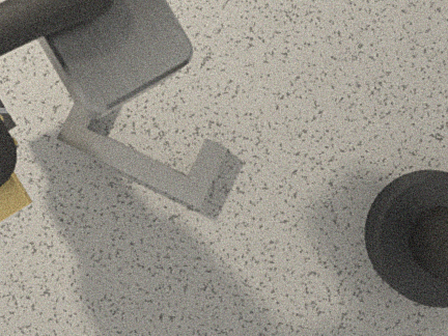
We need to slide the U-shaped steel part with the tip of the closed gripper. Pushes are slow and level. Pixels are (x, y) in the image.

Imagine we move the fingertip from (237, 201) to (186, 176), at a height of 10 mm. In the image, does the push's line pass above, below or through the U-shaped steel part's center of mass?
Through it

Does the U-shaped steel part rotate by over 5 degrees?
No.
